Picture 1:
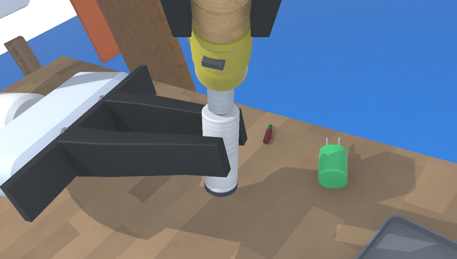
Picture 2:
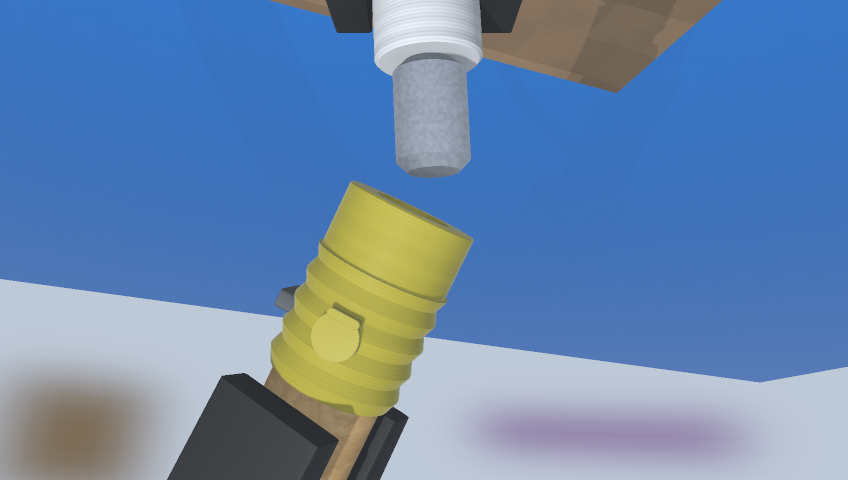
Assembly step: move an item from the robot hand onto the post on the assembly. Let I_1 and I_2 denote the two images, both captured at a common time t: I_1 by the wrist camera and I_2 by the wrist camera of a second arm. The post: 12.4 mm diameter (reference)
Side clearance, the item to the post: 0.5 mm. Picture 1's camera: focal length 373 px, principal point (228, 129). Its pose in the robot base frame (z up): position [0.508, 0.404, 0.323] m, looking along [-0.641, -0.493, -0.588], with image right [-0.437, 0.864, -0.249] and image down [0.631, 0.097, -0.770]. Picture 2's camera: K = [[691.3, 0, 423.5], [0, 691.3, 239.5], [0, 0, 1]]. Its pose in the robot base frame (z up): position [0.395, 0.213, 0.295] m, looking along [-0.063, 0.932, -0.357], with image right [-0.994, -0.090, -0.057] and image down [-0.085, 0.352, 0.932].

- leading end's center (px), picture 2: (413, 209)
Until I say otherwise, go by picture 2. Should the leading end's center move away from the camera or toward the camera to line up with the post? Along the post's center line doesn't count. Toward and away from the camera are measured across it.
toward
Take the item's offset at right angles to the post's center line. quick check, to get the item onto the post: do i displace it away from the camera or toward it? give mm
toward the camera, 2 mm
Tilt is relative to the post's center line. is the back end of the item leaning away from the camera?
yes
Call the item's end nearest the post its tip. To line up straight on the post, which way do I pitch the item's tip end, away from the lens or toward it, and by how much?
Away from the lens, 13°
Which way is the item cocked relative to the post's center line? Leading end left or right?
right
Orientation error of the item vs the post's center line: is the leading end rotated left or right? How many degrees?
right, 28°
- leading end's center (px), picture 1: (221, 68)
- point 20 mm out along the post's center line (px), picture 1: (220, 33)
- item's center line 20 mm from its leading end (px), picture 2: (361, 315)
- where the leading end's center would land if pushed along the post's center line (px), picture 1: (221, 80)
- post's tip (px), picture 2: (434, 172)
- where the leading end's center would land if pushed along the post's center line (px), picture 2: (411, 175)
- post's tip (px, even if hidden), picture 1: (220, 75)
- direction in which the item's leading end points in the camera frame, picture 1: [-0.01, 0.37, 0.93]
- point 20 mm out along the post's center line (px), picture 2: (439, 293)
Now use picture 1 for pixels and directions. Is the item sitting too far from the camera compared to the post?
No
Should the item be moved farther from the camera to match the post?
Yes
